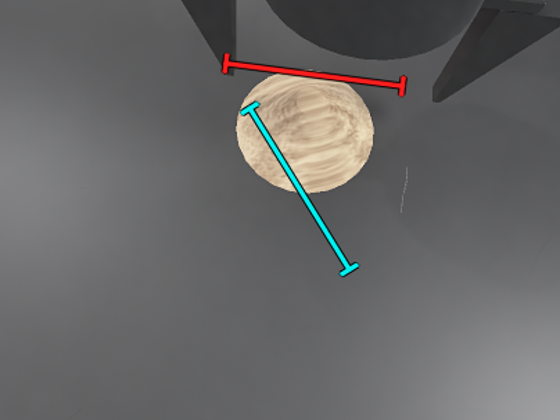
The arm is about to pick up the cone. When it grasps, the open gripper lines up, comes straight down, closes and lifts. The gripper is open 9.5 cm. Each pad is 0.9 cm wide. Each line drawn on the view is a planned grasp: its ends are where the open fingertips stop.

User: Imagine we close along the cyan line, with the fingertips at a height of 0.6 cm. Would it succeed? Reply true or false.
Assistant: false
